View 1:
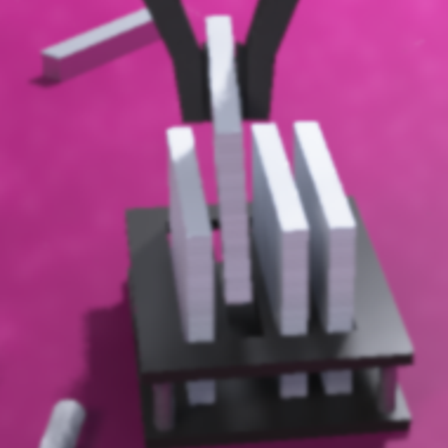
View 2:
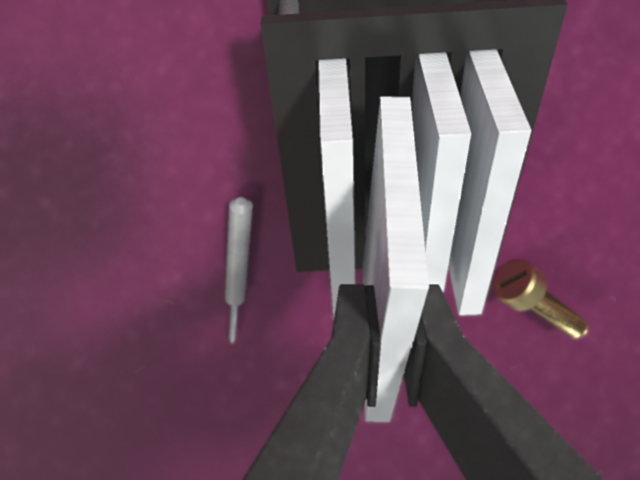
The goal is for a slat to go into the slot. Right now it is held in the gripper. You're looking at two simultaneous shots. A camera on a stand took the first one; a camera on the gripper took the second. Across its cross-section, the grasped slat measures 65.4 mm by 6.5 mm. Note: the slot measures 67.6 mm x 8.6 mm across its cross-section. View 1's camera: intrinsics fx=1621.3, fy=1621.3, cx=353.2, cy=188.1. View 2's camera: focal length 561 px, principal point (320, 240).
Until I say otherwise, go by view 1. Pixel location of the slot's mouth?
(234, 274)

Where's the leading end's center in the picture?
(232, 234)

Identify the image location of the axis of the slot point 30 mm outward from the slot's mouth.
(233, 176)

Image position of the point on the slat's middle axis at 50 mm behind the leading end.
(222, 70)

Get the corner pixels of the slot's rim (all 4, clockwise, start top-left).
(207, 219), (236, 217), (265, 336), (231, 338)

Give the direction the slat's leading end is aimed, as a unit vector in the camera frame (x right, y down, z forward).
[0.01, 0.86, 0.52]

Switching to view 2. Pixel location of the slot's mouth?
(380, 164)

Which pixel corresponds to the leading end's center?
(382, 195)

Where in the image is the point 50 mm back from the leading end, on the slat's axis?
(390, 369)

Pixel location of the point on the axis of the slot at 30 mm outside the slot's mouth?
(390, 243)

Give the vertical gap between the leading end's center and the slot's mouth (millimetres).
12 mm

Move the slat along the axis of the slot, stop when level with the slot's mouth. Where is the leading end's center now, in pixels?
(378, 164)

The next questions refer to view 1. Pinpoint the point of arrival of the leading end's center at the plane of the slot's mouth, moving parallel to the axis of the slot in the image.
(232, 274)

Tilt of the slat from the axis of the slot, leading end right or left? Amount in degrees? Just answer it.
Right, 2°

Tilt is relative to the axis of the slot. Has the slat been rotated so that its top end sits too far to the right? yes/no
no

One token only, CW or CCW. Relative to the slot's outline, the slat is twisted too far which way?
CW

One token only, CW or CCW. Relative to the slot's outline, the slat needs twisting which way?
CCW

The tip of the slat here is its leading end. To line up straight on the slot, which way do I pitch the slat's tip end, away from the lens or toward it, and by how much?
Toward the lens, 5°

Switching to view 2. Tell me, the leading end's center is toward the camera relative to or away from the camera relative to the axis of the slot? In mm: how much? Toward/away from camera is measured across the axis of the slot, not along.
0 mm

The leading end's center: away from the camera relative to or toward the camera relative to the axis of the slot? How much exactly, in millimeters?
0 mm
